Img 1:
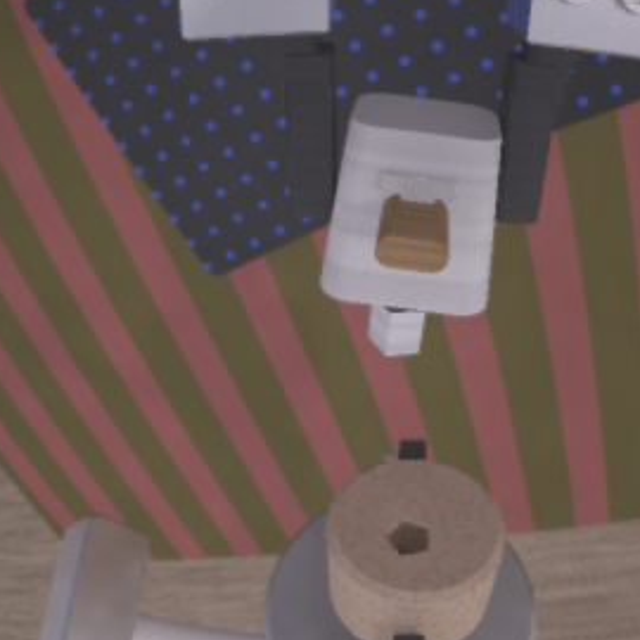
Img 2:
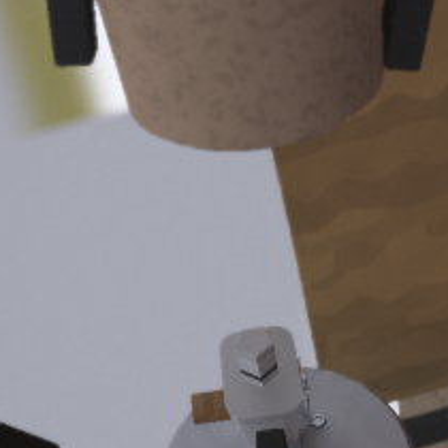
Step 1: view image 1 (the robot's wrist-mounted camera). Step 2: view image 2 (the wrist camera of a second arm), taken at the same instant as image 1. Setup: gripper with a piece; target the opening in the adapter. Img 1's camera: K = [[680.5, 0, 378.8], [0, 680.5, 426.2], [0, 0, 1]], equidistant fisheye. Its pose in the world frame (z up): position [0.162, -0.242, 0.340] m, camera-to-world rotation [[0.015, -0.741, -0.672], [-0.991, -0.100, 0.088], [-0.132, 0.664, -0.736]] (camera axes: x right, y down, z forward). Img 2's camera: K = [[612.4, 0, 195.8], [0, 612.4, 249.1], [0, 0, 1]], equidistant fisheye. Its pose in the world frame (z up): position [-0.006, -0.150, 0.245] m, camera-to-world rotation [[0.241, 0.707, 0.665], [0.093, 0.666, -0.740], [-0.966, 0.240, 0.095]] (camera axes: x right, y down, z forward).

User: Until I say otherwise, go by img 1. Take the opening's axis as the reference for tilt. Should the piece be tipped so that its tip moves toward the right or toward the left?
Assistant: Its tip should move toward the right.
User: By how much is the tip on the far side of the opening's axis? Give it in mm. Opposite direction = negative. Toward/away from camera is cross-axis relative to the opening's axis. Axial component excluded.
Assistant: -4.0
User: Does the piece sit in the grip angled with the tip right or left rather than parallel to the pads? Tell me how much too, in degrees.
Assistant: Left, 4°
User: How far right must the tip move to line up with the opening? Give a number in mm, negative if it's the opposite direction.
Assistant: 5.2
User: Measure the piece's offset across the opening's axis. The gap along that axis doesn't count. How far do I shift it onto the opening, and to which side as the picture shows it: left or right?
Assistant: 5.2 mm to the right
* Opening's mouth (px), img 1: [409, 536]
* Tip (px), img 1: [396, 340]
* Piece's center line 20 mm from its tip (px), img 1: [411, 231]
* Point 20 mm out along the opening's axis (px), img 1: [414, 479]
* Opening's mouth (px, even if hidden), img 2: [228, 93]
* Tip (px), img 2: [253, 341]
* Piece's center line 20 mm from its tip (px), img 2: [263, 385]
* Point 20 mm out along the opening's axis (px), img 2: [245, 188]
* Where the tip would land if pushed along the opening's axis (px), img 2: [205, 114]
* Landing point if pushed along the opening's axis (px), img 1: [384, 549]
